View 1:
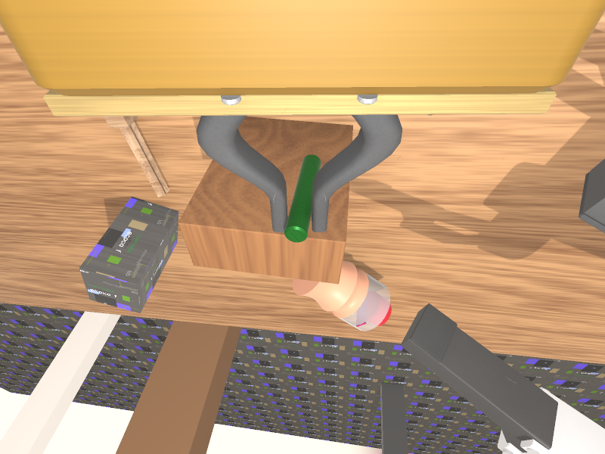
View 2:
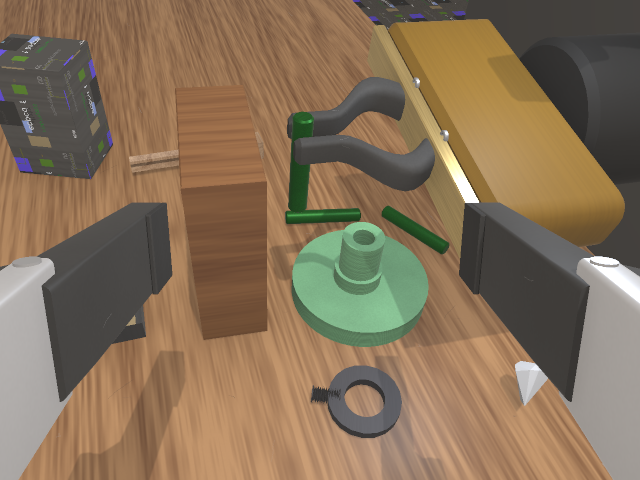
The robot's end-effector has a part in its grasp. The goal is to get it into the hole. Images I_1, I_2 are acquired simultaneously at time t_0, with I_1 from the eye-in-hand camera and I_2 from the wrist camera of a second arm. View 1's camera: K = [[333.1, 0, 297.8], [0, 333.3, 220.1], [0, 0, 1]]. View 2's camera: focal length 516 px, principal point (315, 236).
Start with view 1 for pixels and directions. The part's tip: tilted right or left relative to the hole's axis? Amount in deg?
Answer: Right, 1 degree
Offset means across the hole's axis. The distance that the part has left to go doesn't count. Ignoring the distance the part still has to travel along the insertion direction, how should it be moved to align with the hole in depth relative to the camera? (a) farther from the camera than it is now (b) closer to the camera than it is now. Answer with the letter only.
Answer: b
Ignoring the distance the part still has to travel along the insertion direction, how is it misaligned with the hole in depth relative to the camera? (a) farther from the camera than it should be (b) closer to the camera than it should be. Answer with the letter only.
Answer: a
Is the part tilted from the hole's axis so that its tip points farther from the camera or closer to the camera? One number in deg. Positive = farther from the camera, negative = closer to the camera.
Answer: 1
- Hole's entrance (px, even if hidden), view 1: (322, 65)
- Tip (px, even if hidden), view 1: (312, 161)
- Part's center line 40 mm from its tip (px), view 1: (298, 221)
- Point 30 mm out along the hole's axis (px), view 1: (315, 96)
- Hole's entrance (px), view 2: (364, 236)
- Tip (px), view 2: (297, 207)
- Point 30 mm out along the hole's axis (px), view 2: (372, 189)
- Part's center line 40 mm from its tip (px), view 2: (302, 132)
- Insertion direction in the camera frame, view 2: [-0.06, 0.72, 0.69]
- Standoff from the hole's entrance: 22.7 mm
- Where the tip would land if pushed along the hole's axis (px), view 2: (295, 242)
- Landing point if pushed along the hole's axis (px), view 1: (317, 135)
